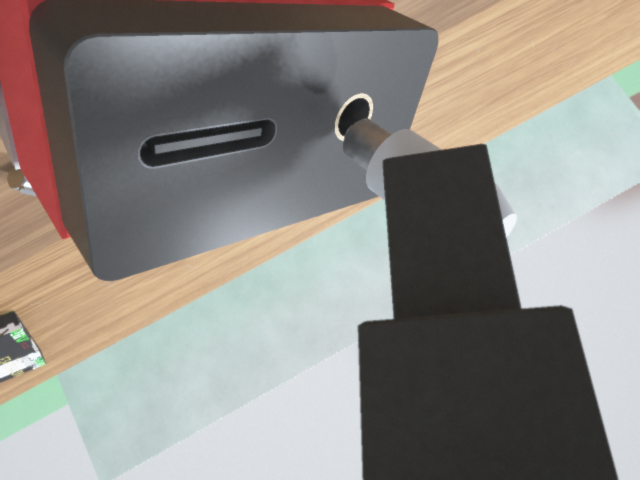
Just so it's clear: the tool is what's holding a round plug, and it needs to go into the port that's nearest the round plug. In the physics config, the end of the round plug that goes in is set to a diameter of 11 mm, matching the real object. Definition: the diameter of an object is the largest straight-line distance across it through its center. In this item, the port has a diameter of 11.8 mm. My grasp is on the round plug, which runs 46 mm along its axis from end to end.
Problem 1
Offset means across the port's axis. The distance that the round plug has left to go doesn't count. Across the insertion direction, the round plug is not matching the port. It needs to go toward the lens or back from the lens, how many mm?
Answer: Back from the lens, 5 mm.
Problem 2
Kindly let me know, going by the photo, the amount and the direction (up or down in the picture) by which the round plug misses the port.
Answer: Down, 4 mm
